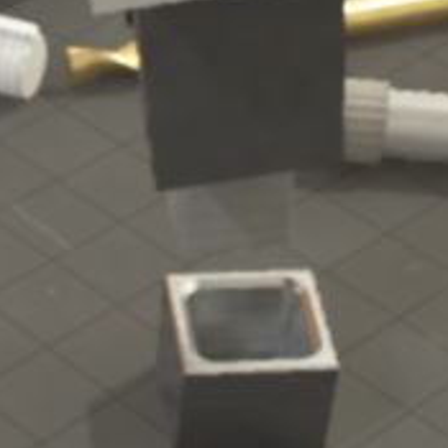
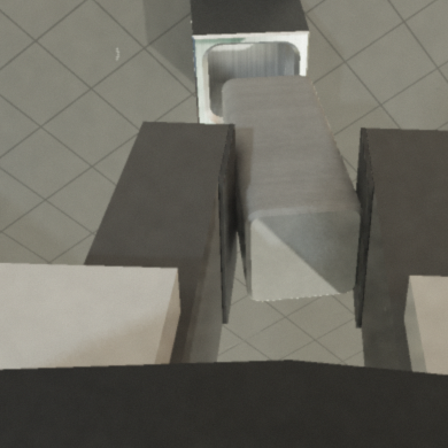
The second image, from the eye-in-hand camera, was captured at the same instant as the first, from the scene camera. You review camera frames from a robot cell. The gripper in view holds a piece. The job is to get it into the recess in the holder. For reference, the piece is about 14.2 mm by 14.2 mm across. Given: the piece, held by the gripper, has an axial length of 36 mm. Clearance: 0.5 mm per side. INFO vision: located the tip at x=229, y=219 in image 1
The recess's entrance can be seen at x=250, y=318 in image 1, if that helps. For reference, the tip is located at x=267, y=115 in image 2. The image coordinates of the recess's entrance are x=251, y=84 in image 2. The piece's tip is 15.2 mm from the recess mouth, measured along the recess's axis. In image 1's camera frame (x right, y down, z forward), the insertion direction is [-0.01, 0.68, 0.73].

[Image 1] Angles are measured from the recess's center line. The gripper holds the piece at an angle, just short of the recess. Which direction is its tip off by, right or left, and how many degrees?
Right, 7.1 degrees
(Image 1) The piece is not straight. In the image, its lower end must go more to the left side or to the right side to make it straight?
left
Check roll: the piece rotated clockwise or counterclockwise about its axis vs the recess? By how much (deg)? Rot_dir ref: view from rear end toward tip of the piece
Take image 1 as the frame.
0.0°
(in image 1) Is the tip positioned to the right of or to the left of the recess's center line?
Left
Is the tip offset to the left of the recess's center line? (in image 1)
Yes
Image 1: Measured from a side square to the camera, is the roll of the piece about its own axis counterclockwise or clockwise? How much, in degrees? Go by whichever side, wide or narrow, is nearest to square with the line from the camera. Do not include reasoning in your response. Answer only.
Counterclockwise, 7.6°
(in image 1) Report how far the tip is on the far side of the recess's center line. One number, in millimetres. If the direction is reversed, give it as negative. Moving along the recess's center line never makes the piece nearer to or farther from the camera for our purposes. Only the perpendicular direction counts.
0
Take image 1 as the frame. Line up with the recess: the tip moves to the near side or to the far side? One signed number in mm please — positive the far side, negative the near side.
0
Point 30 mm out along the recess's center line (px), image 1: x=277, y=122
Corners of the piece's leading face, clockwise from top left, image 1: x=171, y=196, x=273, y=182, x=290, y=243, x=184, y=257
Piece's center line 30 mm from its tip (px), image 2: x=297, y=229
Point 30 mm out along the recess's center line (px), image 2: x=270, y=196
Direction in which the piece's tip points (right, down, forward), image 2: [-0.15, -0.54, 0.83]
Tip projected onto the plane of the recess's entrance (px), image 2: x=257, y=64
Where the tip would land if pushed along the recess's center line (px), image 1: x=218, y=314
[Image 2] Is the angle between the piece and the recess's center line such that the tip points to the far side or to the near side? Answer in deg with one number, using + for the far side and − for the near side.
+6.7
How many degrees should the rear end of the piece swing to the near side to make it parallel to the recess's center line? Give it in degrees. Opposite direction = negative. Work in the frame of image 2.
-6.7
